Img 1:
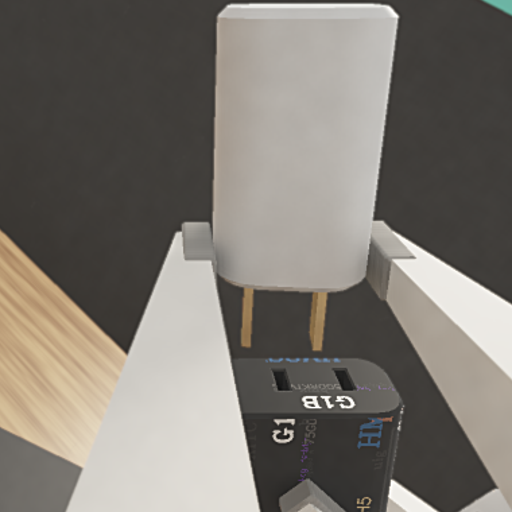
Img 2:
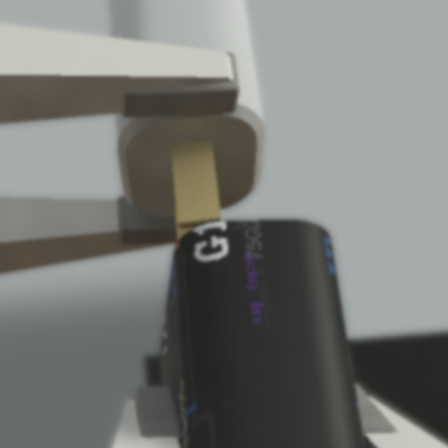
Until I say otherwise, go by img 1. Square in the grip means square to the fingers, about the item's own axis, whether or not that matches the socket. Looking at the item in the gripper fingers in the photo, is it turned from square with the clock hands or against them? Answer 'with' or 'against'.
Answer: with

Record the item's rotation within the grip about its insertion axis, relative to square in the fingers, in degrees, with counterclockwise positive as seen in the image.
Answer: -7°

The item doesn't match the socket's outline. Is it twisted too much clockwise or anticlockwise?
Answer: clockwise

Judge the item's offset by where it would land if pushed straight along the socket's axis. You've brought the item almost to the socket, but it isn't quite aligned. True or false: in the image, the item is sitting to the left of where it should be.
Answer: True

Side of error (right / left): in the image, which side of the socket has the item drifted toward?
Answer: Left

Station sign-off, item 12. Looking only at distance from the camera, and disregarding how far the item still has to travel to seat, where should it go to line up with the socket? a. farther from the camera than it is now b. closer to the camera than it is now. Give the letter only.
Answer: a

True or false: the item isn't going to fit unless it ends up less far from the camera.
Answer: False

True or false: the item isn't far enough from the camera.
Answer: True
